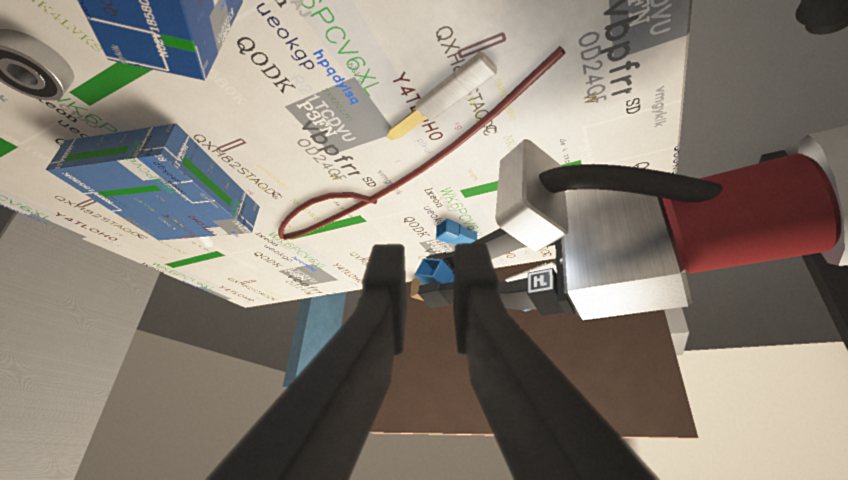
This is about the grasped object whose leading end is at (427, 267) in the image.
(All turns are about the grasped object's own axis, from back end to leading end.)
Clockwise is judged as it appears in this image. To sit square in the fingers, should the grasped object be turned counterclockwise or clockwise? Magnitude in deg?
Counterclockwise, 20 degrees
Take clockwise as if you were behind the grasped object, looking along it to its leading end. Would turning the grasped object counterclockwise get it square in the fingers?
No
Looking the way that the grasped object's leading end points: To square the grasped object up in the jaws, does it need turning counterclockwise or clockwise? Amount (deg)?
Clockwise, 20 degrees
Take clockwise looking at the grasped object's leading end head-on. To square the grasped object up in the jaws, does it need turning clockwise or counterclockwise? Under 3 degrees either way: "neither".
Counterclockwise
